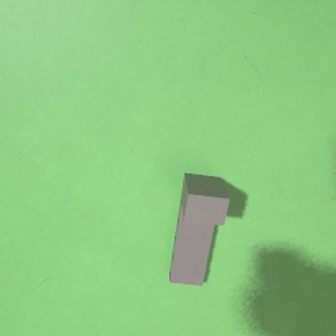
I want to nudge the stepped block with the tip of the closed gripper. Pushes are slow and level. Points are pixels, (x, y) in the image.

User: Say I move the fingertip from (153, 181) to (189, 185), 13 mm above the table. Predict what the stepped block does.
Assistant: It slides, and turns clockwise by about 25° (seen from above).
